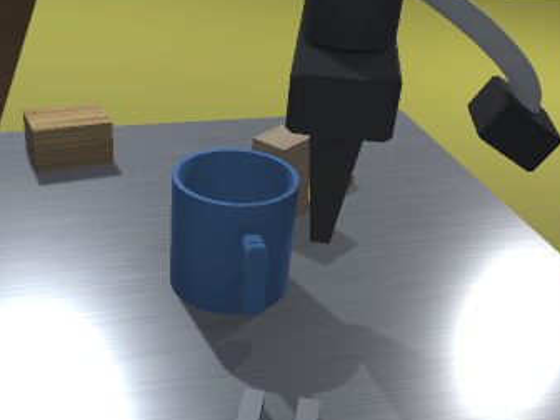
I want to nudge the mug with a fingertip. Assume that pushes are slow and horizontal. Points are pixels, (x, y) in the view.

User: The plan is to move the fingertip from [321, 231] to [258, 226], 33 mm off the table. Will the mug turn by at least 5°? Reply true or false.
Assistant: true
